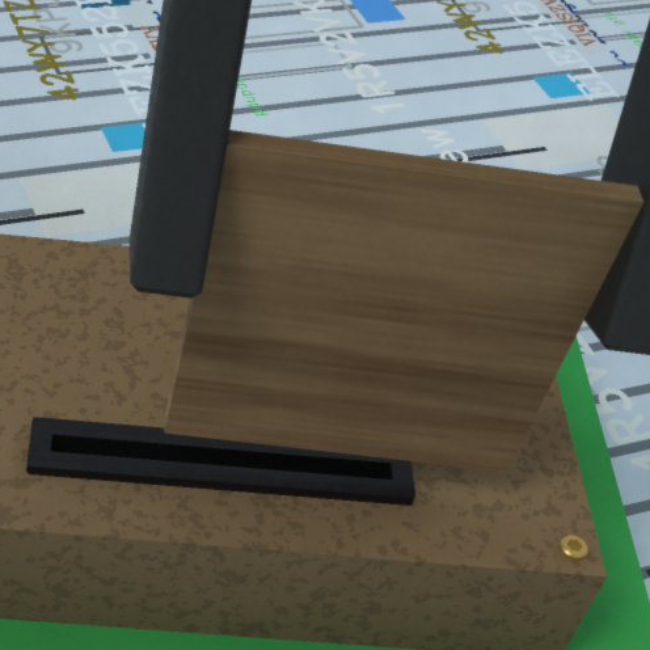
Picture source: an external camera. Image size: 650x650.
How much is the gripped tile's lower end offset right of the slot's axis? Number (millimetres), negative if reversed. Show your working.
Lower end at [336, 445], slot at [223, 457]
Gap along the axis ≈ 7.6 mm
Pushed straight in, it lands at [329, 471]
Its miss has a component of 106.2 px right
Scale that way ≈ 5.33 px/mm
Offset = 106.2 / 5.33 = 19.9 mm
=> 19.9
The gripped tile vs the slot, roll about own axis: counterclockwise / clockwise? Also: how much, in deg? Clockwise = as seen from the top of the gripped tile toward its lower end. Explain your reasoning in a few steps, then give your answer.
Across its lower end, its midline runs from [164, 425] to [504, 464]
Matched to the slot, that would run from [164, 425] to [504, 464]
So it's rolled about 0°
=> 0°
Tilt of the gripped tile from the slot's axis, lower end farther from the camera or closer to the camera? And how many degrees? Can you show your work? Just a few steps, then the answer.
If it were straight, the gripped tile would be seen about 43° from end-on
It's seen about 44° from end-on
Its top leans 44 - 43 = 1° farther from the camera, so its lower end points closer to the camera
=> closer, 1°
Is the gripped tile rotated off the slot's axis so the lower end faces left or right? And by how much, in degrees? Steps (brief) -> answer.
Lower end at [336, 445]
50 mm back along its center line: [411, 237]
If it were straight, that would be at [399, 237]
The difference has a component of 12.4 px right
At about 6.39 px/mm, that's 12.4 / 6.39 = 1.9 mm
Its top leans asin(1.9 / 50) = 2° that way, so its lower end points left
=> left, 2°
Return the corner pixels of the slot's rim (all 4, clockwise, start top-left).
[52, 434], [390, 462], [392, 480], [50, 451]
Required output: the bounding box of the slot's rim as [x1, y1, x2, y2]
[50, 434, 392, 480]
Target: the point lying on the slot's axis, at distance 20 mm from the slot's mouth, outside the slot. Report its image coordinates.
[238, 383]
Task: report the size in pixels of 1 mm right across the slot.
5.3
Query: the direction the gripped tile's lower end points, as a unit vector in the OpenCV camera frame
[-0.15, 0.69, 0.71]
